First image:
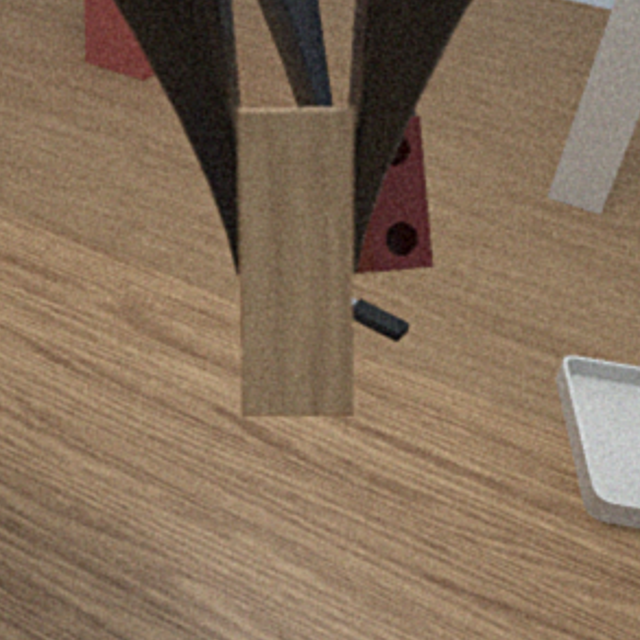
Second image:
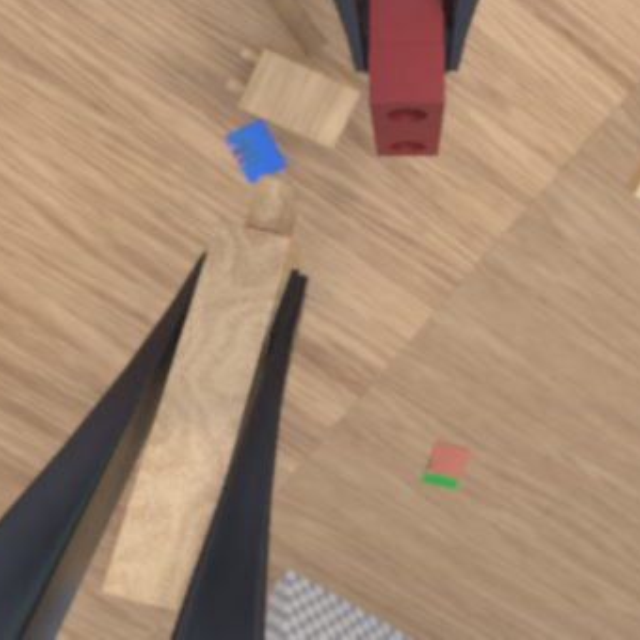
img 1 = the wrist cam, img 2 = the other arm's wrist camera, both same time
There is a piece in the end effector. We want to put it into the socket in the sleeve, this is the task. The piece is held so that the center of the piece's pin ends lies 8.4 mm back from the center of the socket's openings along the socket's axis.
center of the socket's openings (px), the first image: (397, 193)
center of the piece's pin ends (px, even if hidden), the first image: (296, 246)
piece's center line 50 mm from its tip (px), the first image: (296, 257)
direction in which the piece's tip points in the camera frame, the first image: [0.02, -0.08, 1.00]
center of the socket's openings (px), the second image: (407, 132)
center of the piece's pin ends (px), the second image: (282, 187)
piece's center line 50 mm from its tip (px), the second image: (205, 455)
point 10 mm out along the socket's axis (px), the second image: (407, 182)
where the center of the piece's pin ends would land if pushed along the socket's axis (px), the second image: (284, 147)
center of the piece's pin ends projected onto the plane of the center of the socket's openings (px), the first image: (286, 248)

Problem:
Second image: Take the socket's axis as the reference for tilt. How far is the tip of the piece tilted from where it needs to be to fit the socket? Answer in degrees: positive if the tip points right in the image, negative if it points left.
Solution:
+13°

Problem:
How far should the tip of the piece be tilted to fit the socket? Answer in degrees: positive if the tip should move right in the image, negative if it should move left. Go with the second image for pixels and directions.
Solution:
-13°

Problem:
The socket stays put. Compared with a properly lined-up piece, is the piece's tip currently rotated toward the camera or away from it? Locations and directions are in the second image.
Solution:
The tip is rotated 5° toward the camera.

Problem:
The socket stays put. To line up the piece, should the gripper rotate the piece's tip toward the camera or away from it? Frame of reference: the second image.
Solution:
Rotate the tip 5° away from the camera.

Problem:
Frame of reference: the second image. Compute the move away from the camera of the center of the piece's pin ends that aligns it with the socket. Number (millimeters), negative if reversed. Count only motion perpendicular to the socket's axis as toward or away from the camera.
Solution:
-12

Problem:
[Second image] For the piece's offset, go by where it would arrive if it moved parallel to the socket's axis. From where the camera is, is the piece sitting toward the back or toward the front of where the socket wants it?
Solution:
back

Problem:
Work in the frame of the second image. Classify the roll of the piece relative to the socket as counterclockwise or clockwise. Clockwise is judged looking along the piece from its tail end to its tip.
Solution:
clockwise

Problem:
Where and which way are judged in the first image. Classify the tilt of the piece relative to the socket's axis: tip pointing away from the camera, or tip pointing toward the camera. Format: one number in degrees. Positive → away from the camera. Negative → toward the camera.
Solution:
14

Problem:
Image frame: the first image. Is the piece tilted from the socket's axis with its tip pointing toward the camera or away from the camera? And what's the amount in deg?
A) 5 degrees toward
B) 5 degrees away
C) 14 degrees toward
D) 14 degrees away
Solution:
D
